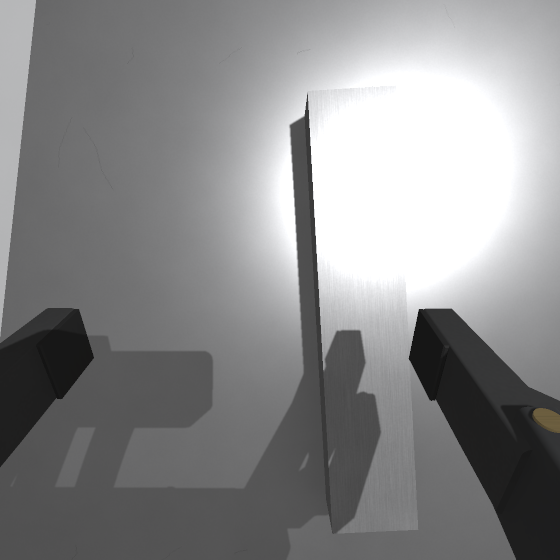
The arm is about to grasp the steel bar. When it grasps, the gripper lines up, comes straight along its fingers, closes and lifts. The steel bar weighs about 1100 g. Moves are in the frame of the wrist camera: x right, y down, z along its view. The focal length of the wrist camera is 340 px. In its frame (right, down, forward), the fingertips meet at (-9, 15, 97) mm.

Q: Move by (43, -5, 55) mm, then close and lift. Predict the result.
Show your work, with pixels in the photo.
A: Open fingertips: (253, 303) and (461, 303)
Their height above the table: 10 mm
Way in: clear.
The fingers overlap it by 17 mm from their tips.
Width at the pads: 36 mm
Once gripped, the pads press on it head-on.
Weight: about 1100 g
Center of mass: (357, 310)
The pads can hold that.
Answer: It's held firmly, and lifts cleanly.

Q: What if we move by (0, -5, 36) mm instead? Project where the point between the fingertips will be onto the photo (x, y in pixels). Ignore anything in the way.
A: (257, 307)

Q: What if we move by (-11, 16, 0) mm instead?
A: (210, 389)

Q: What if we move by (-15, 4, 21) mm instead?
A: (211, 336)
